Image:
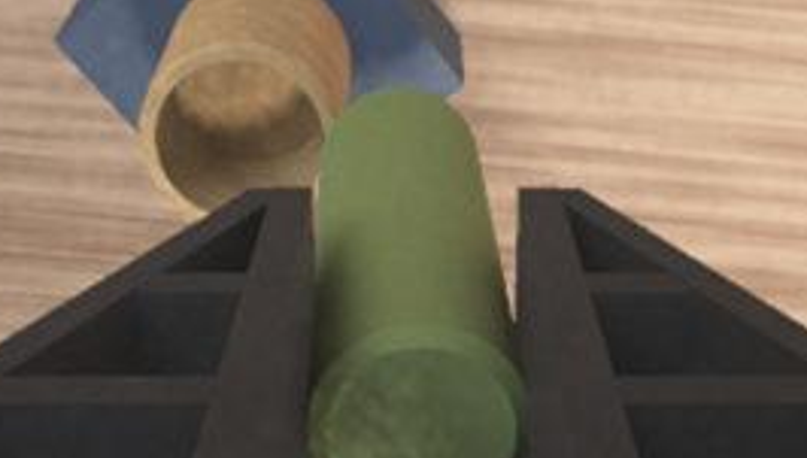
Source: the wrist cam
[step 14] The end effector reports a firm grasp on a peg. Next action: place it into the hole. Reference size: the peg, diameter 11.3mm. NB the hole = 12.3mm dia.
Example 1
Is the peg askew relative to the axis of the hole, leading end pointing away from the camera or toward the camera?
away
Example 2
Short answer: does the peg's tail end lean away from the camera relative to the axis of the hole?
no
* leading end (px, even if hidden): (399, 160)
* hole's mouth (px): (239, 142)
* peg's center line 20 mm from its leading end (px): (407, 267)
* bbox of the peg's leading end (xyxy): [332, 96, 465, 223]
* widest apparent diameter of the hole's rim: 171 px
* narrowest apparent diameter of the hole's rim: 158 px
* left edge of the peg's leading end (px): (333, 151)
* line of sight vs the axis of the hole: 21.4°
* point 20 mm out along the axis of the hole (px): (210, 257)
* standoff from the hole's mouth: 1.4 mm
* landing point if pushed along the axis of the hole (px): (399, 153)
